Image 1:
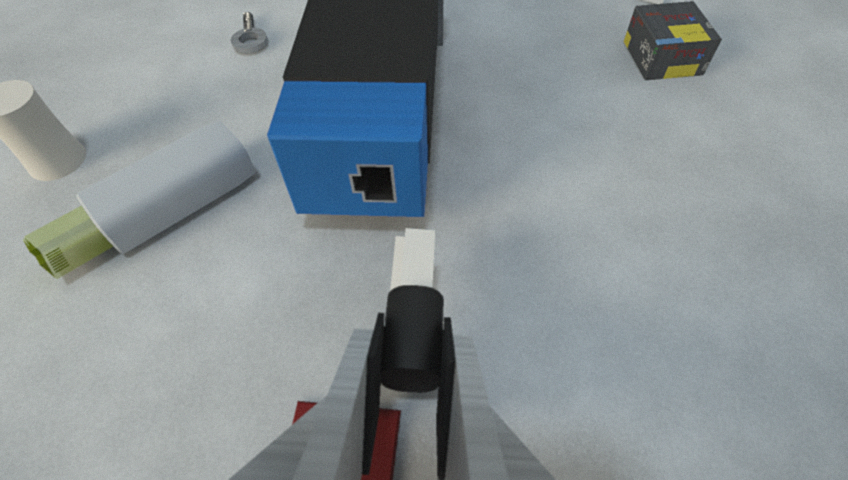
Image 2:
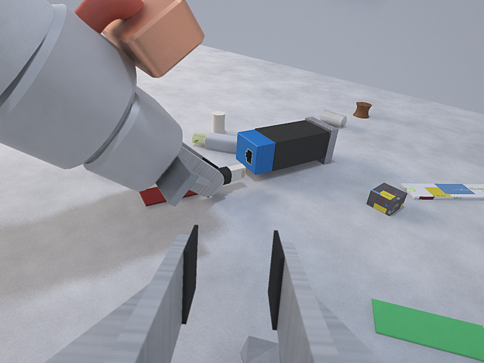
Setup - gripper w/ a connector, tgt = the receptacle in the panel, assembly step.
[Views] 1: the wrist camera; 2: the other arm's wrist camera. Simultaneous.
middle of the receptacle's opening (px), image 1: [377, 184]
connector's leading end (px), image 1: [419, 243]
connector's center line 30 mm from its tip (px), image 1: [410, 367]
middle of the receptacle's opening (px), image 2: [249, 156]
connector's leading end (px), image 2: [243, 171]
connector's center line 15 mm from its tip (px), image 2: [228, 174]
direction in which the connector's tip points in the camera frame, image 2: [0.85, -0.22, 0.48]
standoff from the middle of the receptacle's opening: 12.2 mm
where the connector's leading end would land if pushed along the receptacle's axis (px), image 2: [255, 168]
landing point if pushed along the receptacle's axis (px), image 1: [422, 202]
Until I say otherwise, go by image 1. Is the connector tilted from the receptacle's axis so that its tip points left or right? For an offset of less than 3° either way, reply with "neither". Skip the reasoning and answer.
neither
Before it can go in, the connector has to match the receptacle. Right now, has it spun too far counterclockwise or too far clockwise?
clockwise
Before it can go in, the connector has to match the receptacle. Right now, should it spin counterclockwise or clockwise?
counterclockwise
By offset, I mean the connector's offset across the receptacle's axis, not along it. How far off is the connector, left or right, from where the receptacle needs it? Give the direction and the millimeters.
11.2 mm right
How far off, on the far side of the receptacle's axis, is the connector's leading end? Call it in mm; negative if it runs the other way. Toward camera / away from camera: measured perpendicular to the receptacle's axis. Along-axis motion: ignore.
5.0
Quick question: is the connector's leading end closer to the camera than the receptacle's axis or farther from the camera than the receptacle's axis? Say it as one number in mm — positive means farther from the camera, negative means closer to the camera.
5.0
